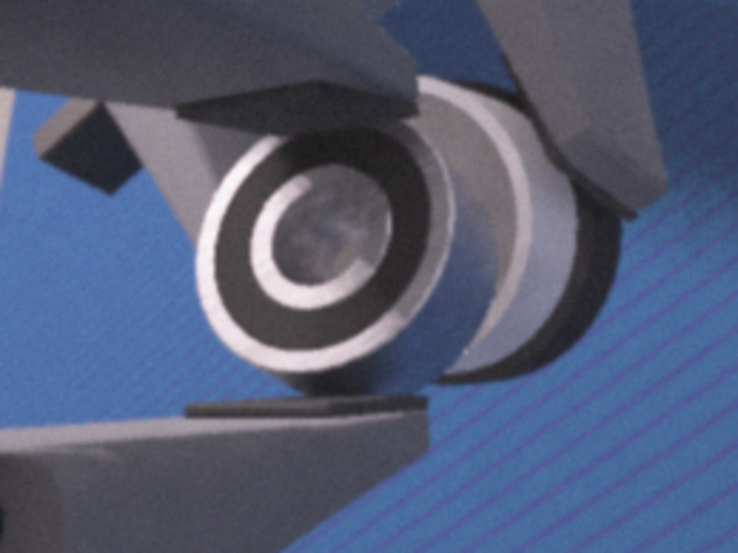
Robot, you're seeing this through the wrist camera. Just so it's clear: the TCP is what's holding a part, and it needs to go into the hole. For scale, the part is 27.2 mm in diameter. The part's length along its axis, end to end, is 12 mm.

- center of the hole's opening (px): (390, 226)
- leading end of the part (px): (370, 279)
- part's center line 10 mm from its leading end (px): (326, 242)
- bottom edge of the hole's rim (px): (376, 360)
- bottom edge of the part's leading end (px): (336, 407)
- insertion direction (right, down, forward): [0.52, -0.01, 0.85]
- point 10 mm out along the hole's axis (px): (342, 220)
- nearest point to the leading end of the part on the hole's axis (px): (369, 223)
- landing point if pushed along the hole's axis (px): (391, 280)
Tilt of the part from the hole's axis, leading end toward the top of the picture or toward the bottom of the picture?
down
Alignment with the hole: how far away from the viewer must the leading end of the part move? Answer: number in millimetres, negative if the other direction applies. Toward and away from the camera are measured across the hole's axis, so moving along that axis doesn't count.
1
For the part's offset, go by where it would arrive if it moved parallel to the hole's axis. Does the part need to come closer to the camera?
No.
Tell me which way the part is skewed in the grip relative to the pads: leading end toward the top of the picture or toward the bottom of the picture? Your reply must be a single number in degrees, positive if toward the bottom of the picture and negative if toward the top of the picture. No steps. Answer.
19
